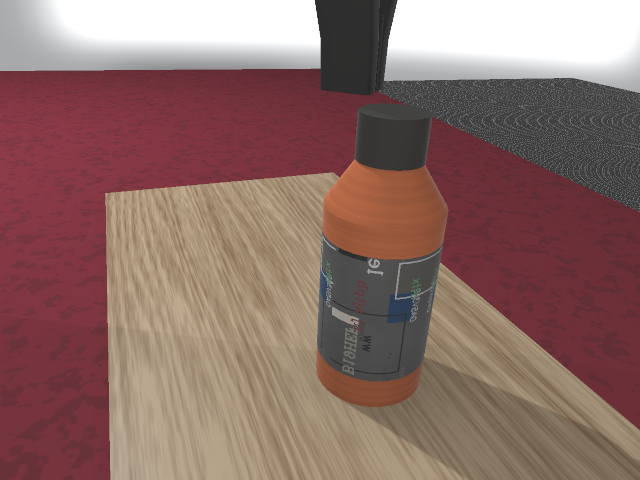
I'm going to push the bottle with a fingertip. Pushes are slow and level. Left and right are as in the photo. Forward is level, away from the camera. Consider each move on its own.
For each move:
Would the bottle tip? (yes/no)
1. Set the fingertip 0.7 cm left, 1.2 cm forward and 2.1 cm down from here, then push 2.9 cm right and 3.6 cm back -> yes
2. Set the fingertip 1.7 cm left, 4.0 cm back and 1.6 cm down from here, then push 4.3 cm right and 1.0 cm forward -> yes
